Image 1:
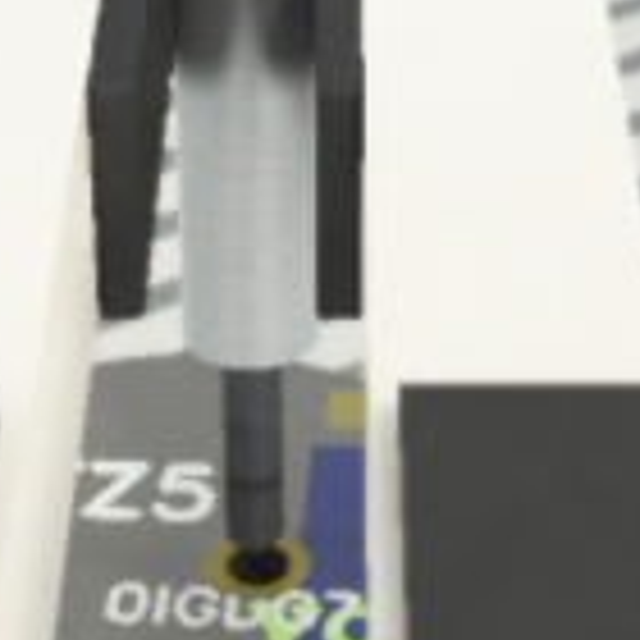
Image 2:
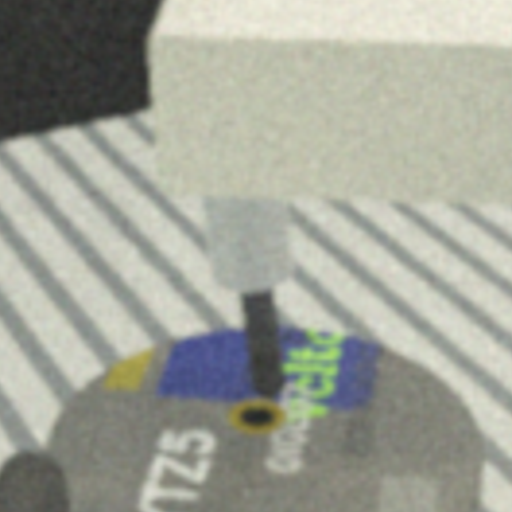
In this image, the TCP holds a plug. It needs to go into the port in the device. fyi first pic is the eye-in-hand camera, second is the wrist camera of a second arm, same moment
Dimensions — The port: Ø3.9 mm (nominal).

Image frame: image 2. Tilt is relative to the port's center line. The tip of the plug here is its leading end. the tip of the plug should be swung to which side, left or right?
left

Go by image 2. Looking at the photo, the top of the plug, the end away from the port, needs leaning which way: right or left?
right

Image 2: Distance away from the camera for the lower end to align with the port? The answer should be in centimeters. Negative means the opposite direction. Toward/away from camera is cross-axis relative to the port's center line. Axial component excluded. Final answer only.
0.02

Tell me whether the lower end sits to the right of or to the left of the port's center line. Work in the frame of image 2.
right

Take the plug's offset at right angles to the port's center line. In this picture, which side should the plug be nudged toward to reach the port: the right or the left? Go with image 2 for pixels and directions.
It should be nudged toward the left.
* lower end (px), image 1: x=255, y=538
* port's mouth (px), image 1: x=258, y=565
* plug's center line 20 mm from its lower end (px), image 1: x=250, y=238
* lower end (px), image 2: x=270, y=391
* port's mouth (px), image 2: x=257, y=416
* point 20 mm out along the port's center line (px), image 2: x=253, y=244
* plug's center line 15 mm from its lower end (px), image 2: x=252, y=261
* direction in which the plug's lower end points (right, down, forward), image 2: [0.10, 0.81, 0.58]
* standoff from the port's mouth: 0.33 cm
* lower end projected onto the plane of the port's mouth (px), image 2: x=271, y=418
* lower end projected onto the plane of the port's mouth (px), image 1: x=256, y=581
